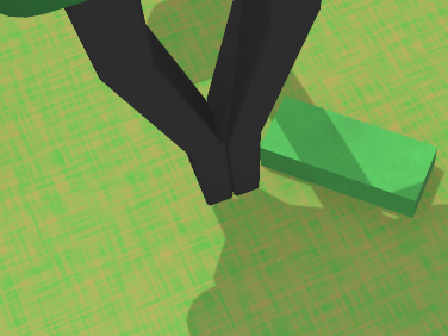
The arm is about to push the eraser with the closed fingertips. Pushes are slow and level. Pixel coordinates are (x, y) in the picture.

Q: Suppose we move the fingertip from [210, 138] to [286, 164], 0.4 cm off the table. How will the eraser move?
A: It slides, and turns counterclockwise by about 15° (seen from above).
